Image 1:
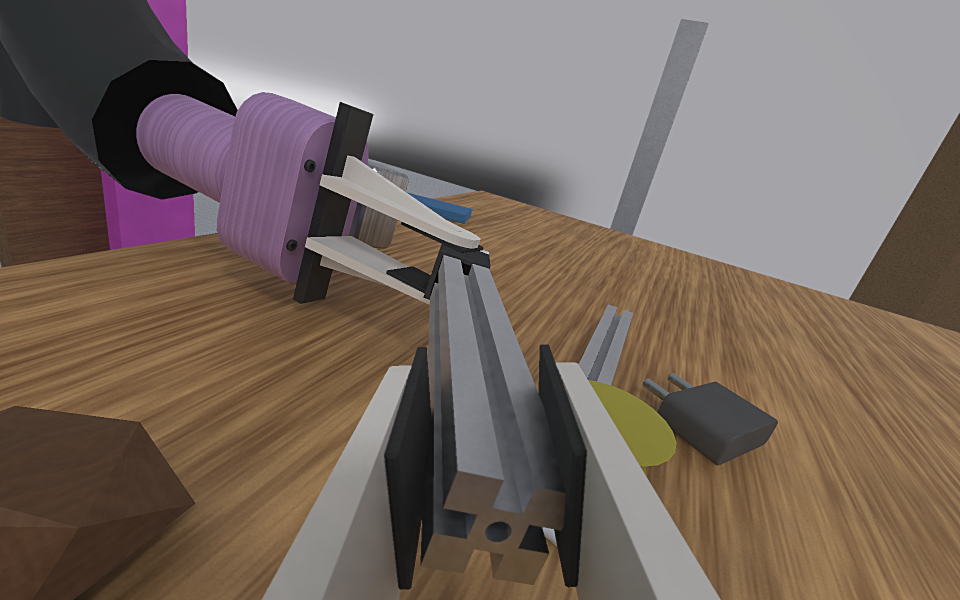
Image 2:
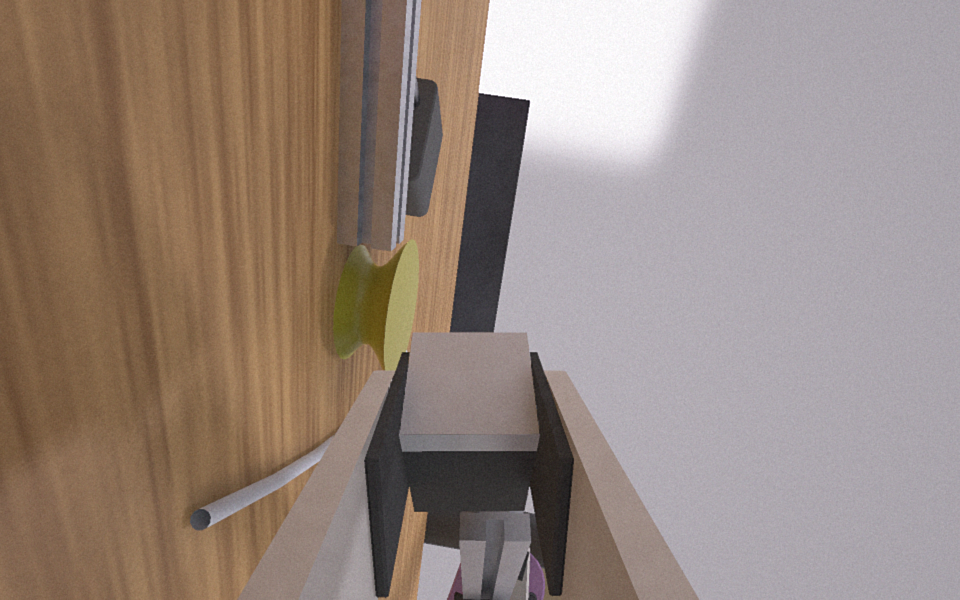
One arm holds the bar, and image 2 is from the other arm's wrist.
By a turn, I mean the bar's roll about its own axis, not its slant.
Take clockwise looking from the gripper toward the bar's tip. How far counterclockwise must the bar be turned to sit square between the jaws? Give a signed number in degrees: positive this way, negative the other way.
20
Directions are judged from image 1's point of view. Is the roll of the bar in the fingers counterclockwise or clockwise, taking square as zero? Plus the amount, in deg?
clockwise, 20°
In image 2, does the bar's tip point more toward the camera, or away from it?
toward
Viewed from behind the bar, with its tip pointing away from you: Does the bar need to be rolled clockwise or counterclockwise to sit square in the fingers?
counterclockwise
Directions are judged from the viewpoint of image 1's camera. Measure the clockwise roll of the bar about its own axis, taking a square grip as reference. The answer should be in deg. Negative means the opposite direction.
20
